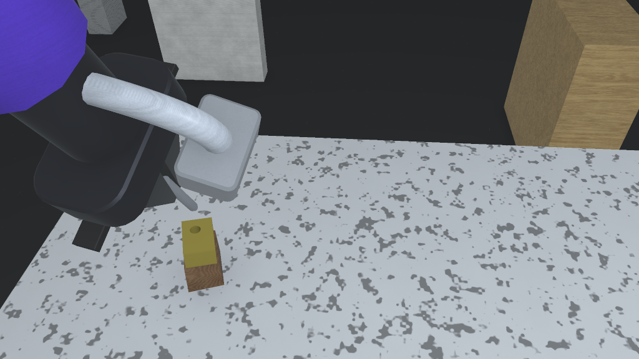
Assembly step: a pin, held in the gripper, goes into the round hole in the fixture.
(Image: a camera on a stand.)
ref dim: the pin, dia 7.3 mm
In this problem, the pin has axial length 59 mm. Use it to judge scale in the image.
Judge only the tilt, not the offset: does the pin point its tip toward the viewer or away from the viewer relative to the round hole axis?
away
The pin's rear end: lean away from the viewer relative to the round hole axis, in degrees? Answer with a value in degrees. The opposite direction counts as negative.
-24
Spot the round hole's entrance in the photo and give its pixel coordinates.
(195, 229)
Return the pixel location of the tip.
(194, 208)
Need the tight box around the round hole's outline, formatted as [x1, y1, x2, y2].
[189, 225, 200, 233]
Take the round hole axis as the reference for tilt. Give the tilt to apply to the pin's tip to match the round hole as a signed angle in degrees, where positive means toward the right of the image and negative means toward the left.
-16°
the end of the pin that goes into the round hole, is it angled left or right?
right
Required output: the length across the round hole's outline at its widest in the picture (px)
11 px
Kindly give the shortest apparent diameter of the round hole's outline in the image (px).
8 px
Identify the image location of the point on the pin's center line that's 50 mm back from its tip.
(169, 185)
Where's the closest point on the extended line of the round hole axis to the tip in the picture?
(191, 207)
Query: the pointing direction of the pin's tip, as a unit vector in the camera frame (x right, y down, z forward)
[0.11, 0.36, 0.93]
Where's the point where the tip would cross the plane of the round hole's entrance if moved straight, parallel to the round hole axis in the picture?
(198, 230)
